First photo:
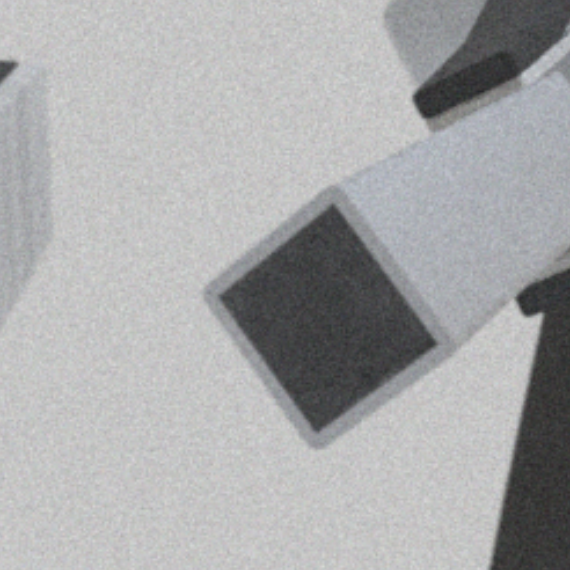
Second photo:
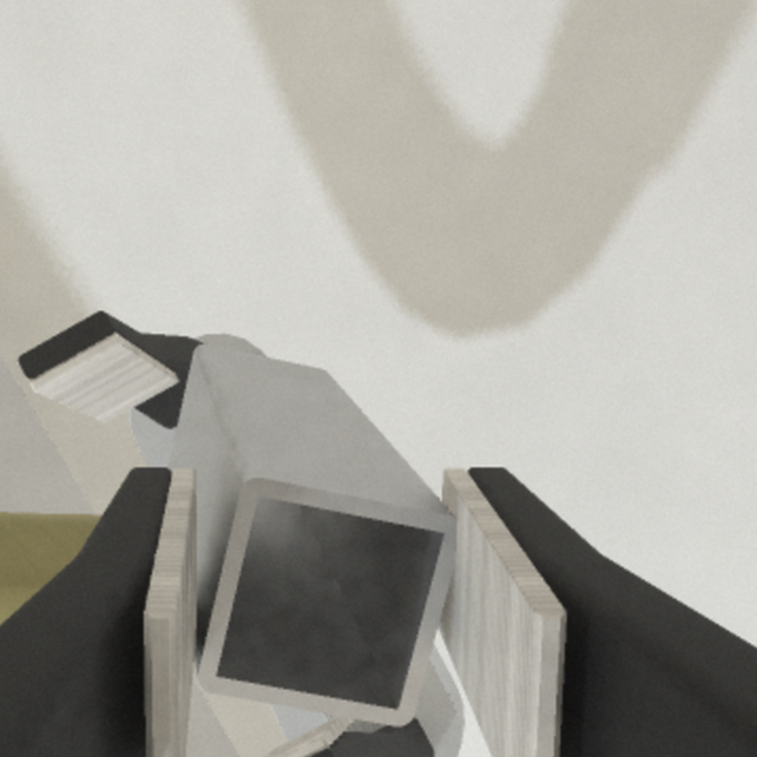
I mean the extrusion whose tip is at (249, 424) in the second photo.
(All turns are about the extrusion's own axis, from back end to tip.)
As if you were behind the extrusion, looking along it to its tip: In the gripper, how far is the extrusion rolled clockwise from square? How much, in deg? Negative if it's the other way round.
13
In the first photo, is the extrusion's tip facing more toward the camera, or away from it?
toward
